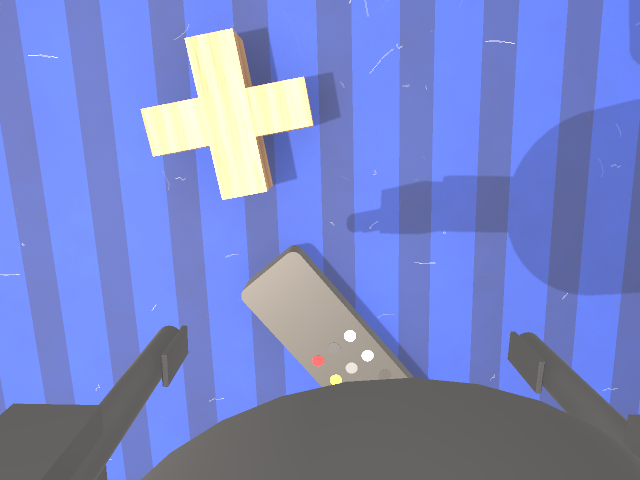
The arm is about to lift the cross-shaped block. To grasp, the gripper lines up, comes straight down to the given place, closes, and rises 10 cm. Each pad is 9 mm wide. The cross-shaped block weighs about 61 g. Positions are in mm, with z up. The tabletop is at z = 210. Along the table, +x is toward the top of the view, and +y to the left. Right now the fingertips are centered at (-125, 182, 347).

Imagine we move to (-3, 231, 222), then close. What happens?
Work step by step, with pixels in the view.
Open fingertips: (142, 15) and (340, 19)
Their height above the table: 12 mm
Way in: clear.
Between the pads: nothing. They close 4 mm to the side of it.
Answer: The fingers miss it, and close on air.

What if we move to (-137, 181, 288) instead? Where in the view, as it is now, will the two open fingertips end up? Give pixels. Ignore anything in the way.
(227, 310) and (457, 314)

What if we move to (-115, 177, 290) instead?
(234, 263) and (472, 267)

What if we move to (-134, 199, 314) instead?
(168, 325) and (430, 329)

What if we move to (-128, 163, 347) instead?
(248, 349) and (567, 354)

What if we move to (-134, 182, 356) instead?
(182, 380) and (516, 386)

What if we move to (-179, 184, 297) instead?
(221, 407) and (451, 411)
